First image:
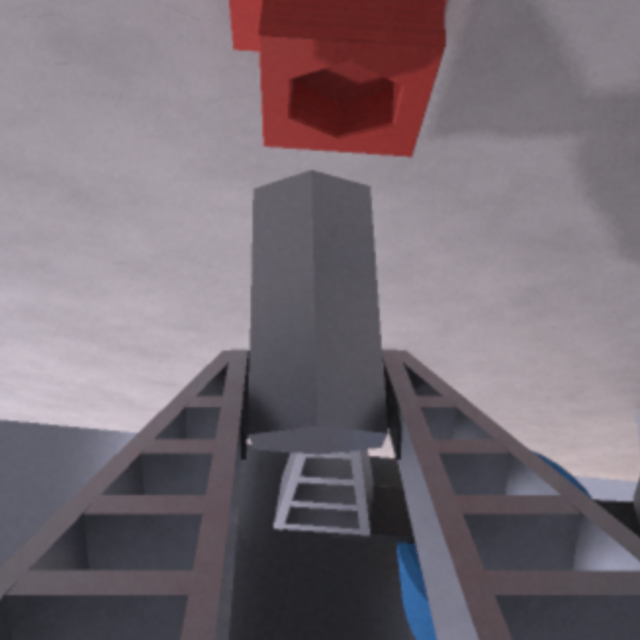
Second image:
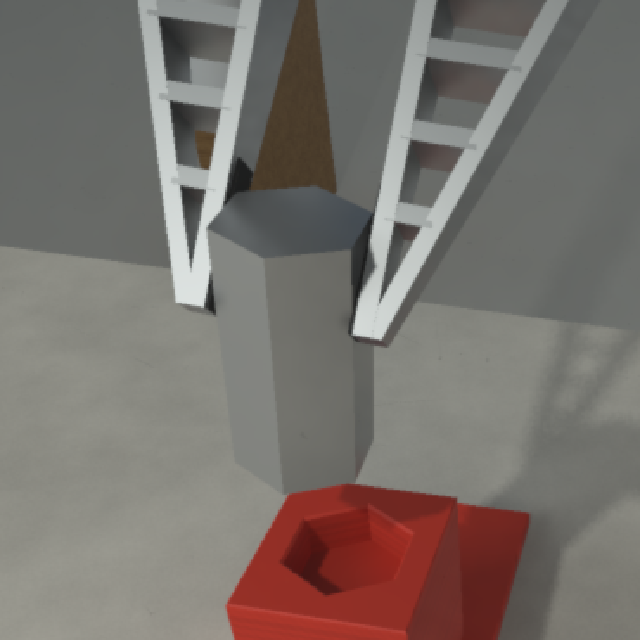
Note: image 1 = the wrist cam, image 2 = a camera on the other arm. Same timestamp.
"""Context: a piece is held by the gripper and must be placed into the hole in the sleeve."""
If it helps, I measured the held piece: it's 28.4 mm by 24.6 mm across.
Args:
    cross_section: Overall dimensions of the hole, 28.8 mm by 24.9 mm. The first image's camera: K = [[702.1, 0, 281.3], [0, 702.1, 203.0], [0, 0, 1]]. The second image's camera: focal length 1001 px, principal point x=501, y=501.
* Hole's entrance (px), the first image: x=343, y=103
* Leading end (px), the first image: x=311, y=203
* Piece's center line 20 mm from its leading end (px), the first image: x=314, y=289
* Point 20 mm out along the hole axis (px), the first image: x=339, y=176
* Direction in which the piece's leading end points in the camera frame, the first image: [0.00, -0.88, 0.48]
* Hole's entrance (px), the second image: x=347, y=547
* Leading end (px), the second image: x=305, y=450
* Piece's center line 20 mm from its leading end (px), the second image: x=300, y=367
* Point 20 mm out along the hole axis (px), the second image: x=338, y=476
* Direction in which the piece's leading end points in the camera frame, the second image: [-0.08, 0.75, 0.66]
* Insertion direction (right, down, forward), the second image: [0.00, 0.76, 0.65]
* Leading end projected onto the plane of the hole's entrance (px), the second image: x=321, y=546
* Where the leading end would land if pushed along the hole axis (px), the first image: x=319, y=104

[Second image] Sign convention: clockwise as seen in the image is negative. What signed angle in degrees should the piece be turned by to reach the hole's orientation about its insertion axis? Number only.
-3

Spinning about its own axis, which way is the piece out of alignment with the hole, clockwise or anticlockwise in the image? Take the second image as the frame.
It's out anticlockwise.

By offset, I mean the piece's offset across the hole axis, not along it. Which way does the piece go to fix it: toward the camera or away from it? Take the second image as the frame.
Toward the camera, 1.4 mm.

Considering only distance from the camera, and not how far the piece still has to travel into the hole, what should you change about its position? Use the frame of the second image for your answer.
Move it closer to the camera

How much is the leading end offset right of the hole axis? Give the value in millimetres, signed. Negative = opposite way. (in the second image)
-5.6

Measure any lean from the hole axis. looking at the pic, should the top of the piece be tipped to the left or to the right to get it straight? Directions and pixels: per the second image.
left
